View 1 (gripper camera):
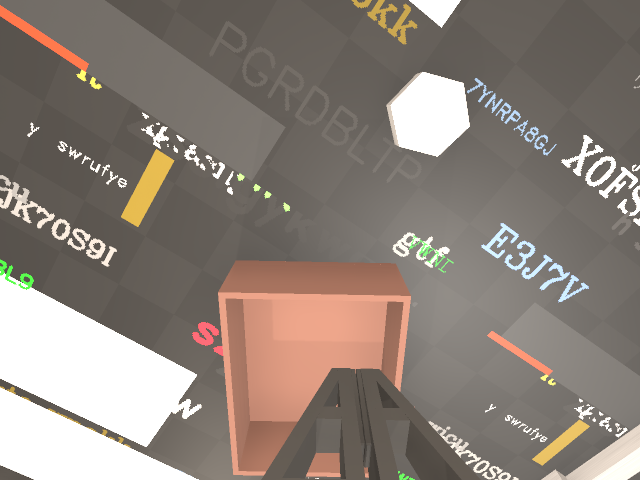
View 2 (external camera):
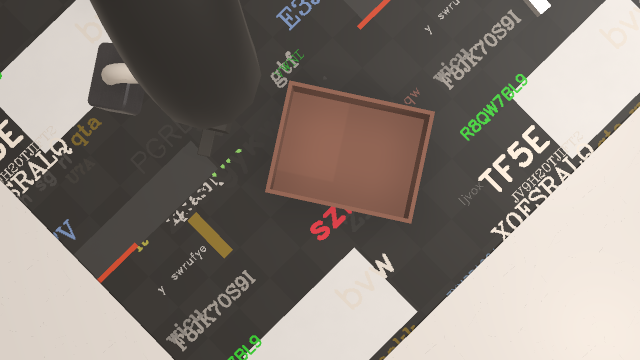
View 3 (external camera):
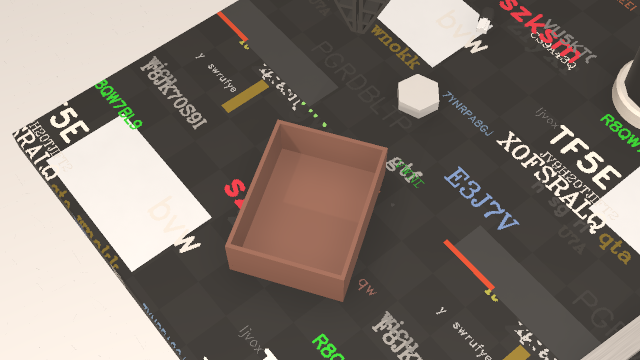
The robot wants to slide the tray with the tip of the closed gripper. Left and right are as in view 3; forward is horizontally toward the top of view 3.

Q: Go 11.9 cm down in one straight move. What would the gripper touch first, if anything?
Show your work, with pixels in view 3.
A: Path of the gripper's tip: (358, 30) to (354, 108)
Height above the table: 16.3 cm to 4.4 cm
Nothing is in the way.
Answer: Nothing
